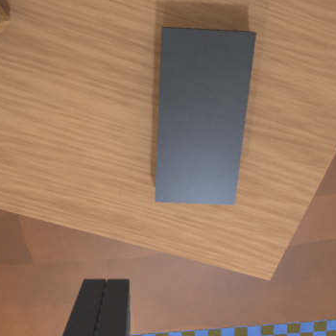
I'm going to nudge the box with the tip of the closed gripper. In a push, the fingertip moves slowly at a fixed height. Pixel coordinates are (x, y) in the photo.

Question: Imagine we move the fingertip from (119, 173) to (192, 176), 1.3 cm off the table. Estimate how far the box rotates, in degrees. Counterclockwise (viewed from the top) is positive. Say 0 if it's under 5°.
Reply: 22
